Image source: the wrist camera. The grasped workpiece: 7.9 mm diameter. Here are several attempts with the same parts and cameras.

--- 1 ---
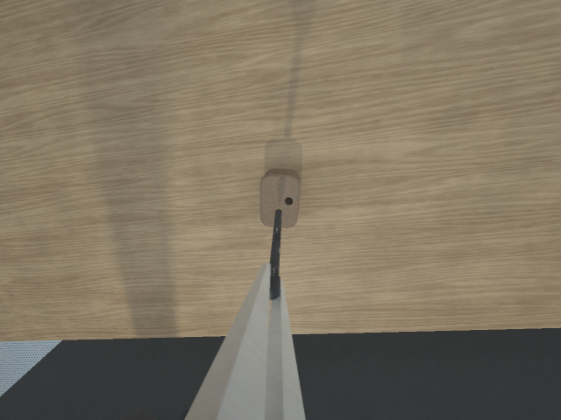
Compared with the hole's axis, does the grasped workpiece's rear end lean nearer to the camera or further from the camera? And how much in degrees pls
Further, 2 degrees
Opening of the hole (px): (288, 201)
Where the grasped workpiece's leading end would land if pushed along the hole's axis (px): (279, 206)

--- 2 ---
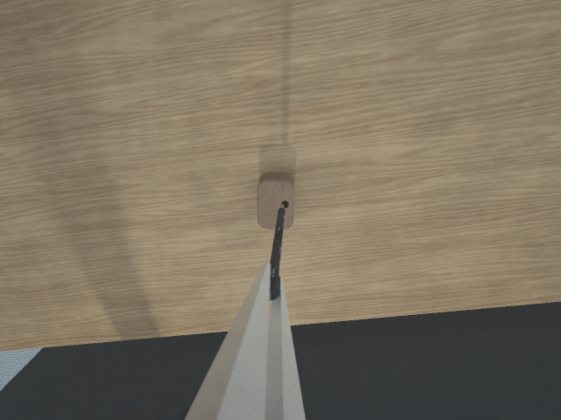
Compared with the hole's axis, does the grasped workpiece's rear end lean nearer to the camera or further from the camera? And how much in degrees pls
Further, 1 degree
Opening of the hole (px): (285, 204)
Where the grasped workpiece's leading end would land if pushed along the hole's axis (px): (282, 200)

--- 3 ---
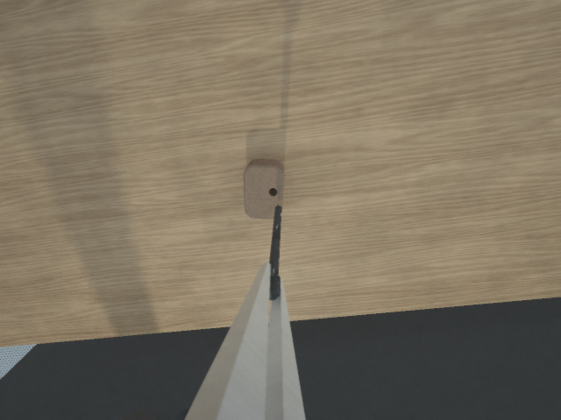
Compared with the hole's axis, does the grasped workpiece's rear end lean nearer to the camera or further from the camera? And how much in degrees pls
Further, 2 degrees
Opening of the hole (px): (273, 192)
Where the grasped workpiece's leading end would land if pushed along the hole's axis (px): (278, 202)

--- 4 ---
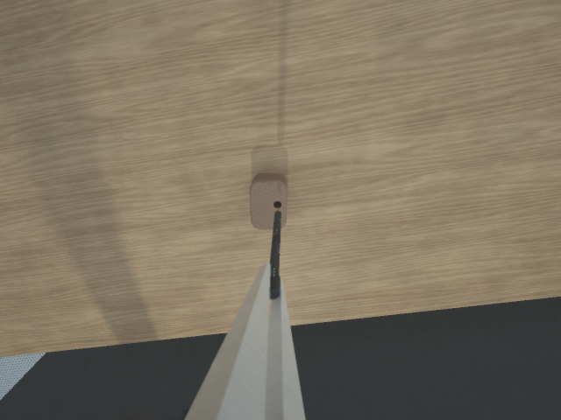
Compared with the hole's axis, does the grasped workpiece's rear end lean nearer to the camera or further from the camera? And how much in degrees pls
Nearer, 1 degree
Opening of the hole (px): (277, 204)
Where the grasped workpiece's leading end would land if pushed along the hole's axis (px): (278, 204)

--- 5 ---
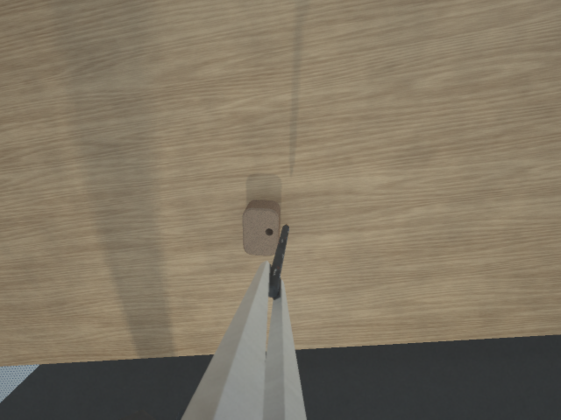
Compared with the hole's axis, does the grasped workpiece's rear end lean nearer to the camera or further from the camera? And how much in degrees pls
Nearer, 6 degrees
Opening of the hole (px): (269, 232)
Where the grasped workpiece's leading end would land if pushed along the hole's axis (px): (287, 220)

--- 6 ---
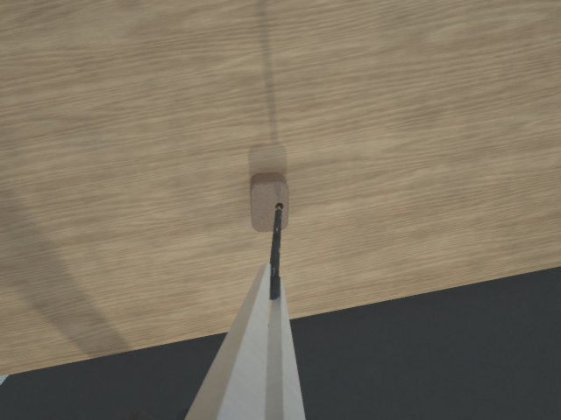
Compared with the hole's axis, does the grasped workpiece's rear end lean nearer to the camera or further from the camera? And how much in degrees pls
Nearer, 5 degrees
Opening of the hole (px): (279, 206)
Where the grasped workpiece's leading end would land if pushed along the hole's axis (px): (279, 205)

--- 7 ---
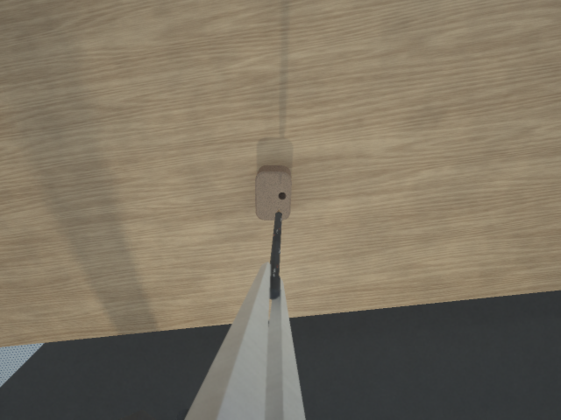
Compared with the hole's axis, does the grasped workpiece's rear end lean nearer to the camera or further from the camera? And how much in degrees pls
Nearer, 1 degree
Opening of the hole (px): (282, 196)
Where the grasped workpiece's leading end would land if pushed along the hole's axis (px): (279, 202)

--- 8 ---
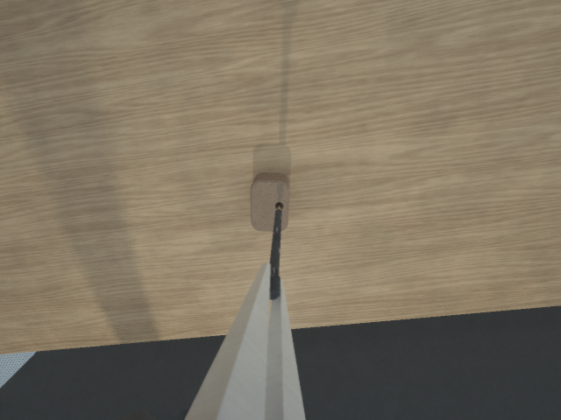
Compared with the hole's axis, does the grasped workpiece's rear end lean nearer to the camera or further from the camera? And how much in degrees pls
0 degrees
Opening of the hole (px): (279, 206)
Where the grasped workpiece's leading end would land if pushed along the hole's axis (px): (279, 206)
